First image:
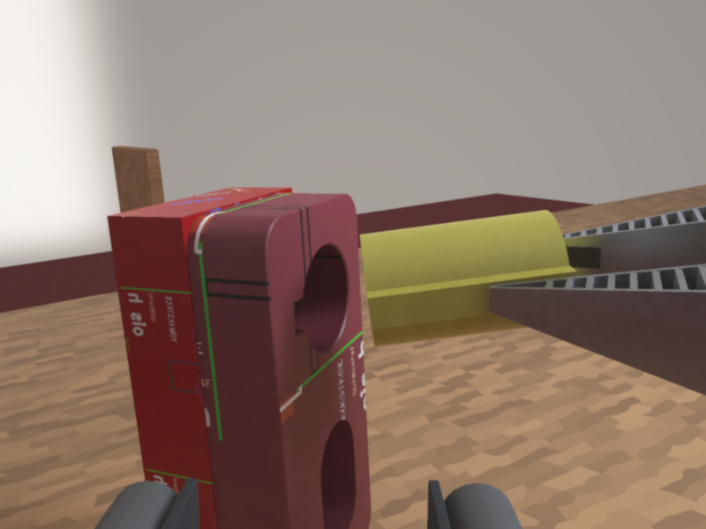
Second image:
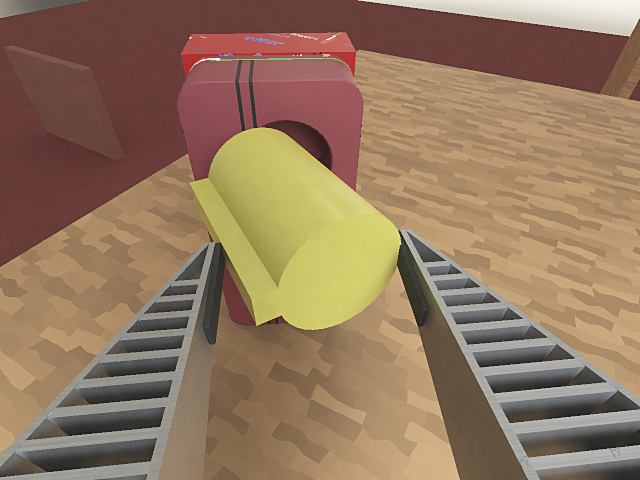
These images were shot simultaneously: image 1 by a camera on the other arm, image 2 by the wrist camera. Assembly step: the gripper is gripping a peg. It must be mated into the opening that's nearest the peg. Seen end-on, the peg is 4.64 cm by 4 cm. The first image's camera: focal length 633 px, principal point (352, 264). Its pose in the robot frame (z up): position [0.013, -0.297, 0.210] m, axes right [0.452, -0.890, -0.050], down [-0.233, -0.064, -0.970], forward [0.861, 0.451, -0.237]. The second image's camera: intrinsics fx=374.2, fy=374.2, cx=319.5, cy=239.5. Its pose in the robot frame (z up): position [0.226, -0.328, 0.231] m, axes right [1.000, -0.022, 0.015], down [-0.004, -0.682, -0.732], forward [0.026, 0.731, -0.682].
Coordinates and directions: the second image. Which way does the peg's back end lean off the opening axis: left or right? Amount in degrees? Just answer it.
Right, 22°
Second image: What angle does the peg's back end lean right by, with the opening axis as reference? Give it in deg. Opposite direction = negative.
22
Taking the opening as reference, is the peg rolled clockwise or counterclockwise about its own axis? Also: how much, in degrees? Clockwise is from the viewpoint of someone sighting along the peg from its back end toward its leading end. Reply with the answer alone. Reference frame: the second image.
Counterclockwise, 1°
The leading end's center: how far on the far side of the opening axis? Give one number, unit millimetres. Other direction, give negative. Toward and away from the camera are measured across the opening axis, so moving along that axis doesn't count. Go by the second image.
-7.1
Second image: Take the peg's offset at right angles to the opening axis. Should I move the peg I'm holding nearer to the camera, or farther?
I should move it farther.
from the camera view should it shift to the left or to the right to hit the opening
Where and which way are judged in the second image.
to the right
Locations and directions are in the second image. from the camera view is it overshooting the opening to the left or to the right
to the left
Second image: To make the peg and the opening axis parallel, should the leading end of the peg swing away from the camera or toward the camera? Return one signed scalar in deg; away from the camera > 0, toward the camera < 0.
-7
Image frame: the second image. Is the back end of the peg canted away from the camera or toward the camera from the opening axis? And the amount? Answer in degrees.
Toward, 7°
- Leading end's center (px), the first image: (367, 290)
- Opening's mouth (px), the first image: (328, 298)
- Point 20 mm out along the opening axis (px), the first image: (376, 301)
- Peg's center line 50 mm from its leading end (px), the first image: (508, 272)
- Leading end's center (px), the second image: (258, 176)
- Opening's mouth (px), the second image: (286, 164)
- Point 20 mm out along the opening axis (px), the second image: (288, 189)
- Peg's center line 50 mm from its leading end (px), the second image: (317, 246)
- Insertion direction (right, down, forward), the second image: [-0.10, -0.68, 0.73]
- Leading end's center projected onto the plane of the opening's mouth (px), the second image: (259, 150)
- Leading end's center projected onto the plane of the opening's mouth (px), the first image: (313, 287)
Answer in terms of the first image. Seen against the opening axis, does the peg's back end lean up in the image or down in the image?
Up
